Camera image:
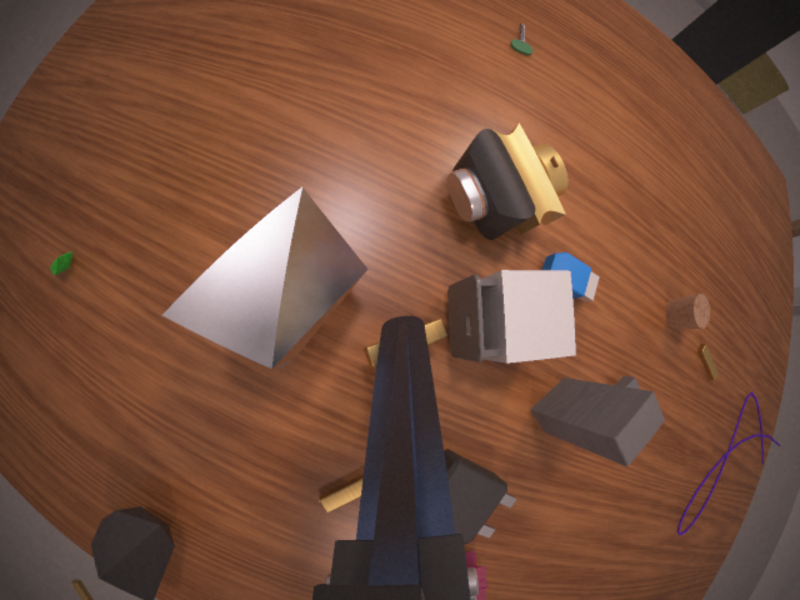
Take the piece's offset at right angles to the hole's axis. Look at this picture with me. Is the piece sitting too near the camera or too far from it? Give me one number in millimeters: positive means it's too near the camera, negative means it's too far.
-11.9 mm

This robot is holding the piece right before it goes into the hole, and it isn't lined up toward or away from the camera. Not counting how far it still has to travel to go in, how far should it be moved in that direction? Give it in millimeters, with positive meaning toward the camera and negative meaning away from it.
+11.9 mm

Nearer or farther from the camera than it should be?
farther

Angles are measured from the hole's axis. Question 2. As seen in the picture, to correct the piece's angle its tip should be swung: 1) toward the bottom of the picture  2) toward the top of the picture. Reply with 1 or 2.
1

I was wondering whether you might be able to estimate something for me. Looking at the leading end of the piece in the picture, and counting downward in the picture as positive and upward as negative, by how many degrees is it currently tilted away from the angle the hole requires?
-17°

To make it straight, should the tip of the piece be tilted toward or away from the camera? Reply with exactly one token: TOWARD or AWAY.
TOWARD

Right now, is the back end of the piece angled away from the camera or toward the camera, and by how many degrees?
Toward the camera, 12 degrees

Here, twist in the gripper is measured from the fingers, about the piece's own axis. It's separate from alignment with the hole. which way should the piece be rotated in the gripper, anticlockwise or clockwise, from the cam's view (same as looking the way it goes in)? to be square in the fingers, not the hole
clockwise

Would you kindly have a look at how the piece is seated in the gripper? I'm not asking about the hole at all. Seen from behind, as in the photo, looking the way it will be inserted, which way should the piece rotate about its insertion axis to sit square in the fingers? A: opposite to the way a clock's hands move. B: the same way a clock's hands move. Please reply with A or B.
B

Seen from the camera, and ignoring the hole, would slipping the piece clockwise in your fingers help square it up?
Yes
